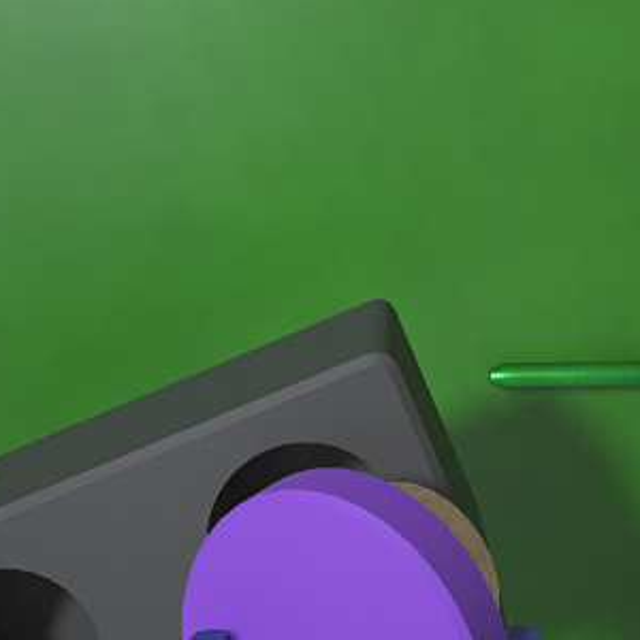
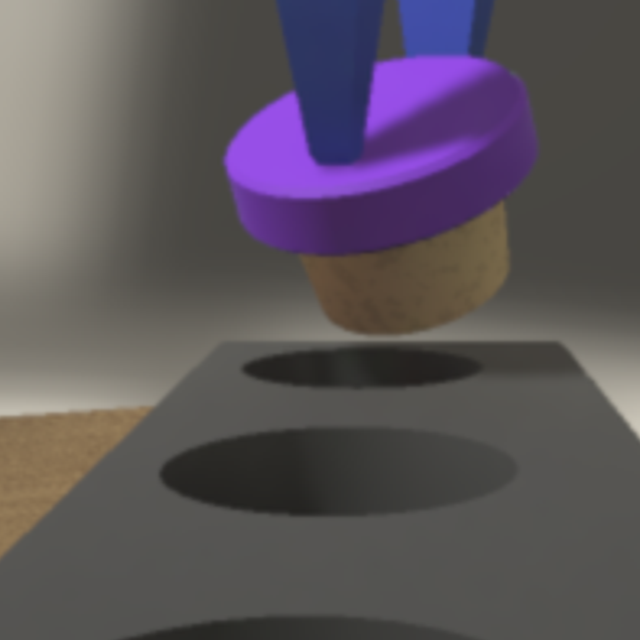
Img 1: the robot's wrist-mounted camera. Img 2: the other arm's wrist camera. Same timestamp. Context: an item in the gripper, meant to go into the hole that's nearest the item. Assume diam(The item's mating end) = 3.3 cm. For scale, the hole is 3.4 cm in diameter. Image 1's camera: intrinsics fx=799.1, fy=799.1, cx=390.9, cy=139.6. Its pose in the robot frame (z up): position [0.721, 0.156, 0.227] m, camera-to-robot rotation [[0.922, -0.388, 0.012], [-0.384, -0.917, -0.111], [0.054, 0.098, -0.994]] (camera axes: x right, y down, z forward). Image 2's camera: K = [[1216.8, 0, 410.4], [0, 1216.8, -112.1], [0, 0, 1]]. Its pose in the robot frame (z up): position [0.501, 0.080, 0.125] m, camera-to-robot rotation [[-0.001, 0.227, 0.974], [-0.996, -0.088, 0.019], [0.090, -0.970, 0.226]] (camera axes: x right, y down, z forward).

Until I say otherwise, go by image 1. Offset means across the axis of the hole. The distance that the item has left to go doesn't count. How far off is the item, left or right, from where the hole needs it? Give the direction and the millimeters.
17.5 mm right
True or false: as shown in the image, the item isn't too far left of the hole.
True
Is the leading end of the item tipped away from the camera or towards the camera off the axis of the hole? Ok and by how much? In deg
0.8 degrees away
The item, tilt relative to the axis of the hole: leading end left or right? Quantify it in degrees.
27.4 degrees right
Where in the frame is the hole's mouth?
(305, 540)
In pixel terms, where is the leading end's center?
(410, 577)
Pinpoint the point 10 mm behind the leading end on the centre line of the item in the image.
(381, 609)
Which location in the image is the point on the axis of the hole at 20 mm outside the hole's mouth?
(292, 612)
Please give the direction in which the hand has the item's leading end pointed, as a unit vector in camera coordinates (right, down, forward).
[0.45, 0.03, 0.89]
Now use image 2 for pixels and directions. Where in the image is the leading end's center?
(414, 278)
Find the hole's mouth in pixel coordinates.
(362, 366)
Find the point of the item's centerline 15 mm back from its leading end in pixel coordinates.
(393, 191)
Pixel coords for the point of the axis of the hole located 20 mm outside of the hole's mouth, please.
(363, 219)
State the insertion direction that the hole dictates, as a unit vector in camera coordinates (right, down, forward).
[0.00, 0.98, -0.21]
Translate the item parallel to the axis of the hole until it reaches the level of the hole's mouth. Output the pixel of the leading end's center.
(414, 348)
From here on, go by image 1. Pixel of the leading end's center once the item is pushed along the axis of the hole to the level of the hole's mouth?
(408, 543)
